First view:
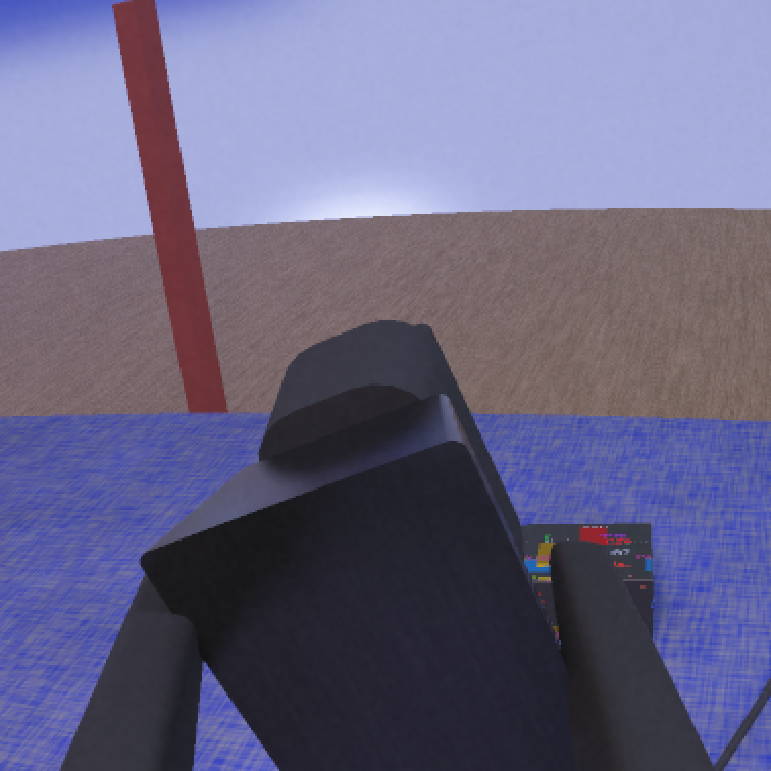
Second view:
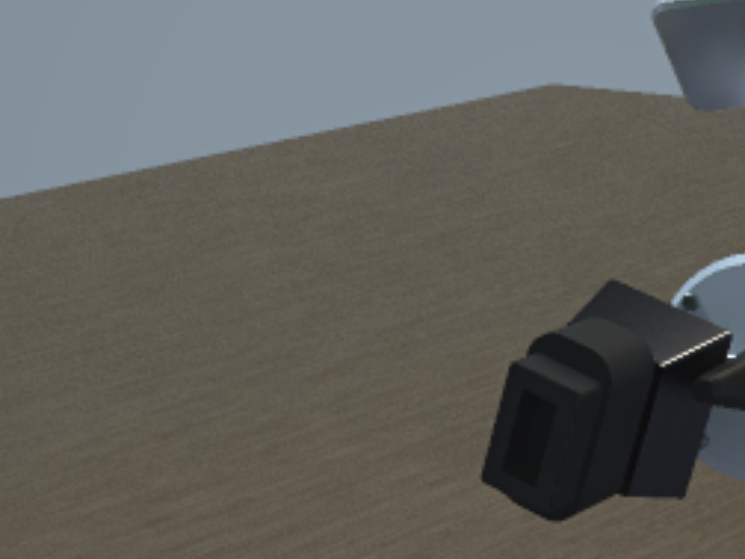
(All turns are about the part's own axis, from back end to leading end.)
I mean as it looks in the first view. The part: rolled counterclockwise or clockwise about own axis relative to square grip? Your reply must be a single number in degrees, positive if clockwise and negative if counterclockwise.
-25
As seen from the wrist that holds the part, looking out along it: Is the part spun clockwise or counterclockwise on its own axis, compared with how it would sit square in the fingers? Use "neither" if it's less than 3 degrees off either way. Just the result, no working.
Counterclockwise
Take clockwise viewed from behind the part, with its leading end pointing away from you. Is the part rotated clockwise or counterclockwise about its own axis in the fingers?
Counterclockwise
